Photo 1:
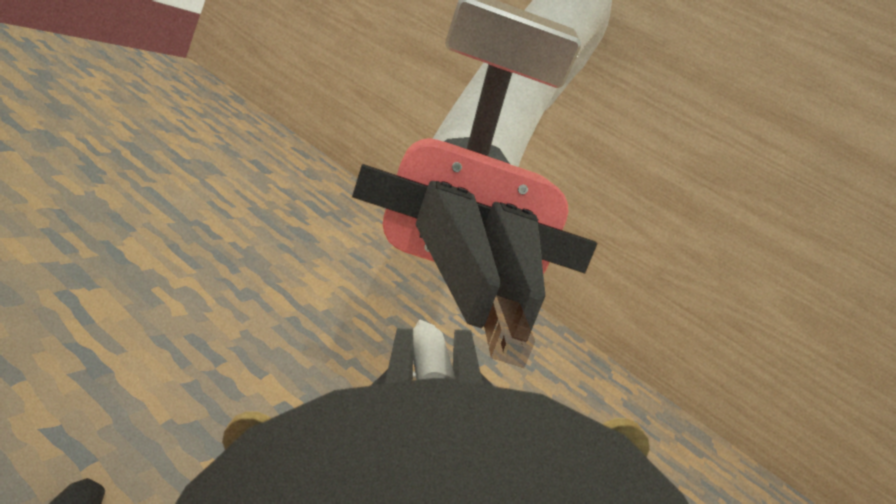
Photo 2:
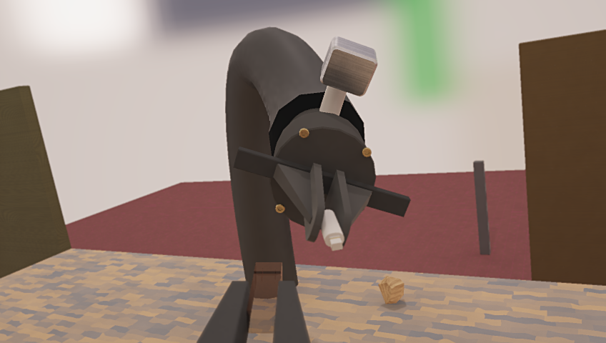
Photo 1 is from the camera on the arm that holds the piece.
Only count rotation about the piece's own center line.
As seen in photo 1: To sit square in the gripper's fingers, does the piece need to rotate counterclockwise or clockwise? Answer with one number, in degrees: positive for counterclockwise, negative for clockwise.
25

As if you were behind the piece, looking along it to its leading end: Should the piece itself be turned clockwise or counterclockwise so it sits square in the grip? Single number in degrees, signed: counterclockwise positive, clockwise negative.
25

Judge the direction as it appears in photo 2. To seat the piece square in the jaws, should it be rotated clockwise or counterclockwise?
clockwise

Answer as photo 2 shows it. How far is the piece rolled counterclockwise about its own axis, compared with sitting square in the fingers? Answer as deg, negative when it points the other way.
25
